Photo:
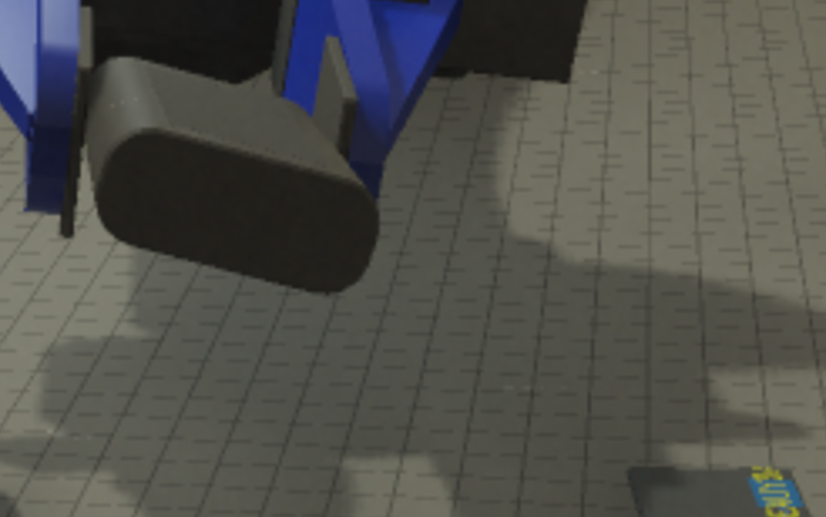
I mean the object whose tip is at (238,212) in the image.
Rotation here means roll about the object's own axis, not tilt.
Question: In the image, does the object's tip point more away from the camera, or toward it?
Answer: Toward

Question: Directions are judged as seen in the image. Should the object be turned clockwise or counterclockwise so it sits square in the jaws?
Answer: Counterclockwise

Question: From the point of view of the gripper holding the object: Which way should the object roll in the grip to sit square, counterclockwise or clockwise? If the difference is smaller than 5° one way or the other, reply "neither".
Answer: Clockwise

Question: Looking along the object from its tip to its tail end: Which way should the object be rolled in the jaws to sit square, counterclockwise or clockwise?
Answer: Counterclockwise

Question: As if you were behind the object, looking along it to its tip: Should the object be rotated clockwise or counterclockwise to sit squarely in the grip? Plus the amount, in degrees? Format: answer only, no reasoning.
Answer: Clockwise, 8°
